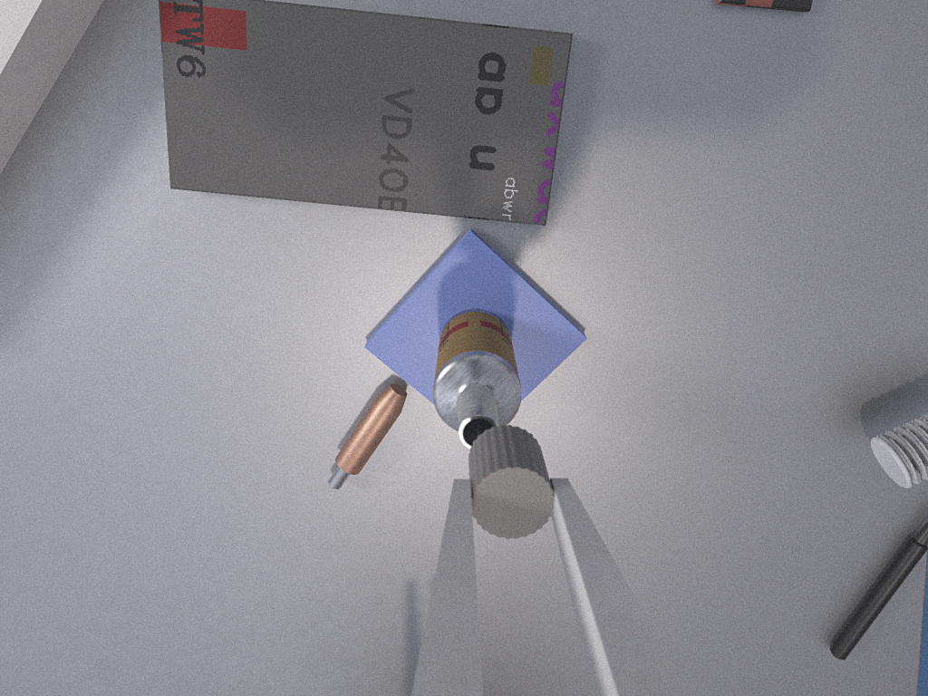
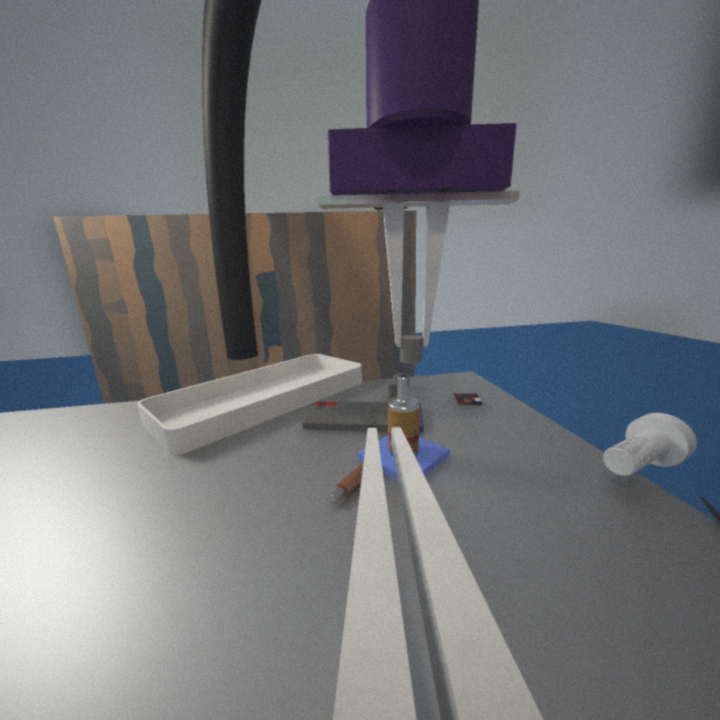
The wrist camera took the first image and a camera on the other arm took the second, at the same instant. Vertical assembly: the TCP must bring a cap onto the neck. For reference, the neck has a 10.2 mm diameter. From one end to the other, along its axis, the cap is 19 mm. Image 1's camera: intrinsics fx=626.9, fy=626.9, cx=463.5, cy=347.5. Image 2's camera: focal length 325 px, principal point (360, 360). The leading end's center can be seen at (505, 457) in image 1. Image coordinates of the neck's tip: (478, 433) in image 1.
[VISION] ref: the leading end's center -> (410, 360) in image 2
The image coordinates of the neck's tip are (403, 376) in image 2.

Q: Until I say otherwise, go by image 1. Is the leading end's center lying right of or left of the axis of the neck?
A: Right
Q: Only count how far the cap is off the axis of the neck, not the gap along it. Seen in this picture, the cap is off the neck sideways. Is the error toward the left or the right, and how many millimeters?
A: Toward the right, 6 mm
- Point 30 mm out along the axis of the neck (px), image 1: (481, 502)
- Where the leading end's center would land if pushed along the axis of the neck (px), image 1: (502, 432)
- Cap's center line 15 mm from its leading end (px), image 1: (511, 494)
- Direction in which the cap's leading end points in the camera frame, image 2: [0.01, 0.96, 0.26]
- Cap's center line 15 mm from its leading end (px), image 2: (411, 341)
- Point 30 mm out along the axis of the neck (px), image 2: (403, 338)
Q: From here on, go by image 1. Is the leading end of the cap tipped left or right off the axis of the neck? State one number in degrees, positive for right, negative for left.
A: -1
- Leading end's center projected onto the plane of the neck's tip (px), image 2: (410, 375)
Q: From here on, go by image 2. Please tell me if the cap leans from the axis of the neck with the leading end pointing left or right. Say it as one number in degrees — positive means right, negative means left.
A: -1
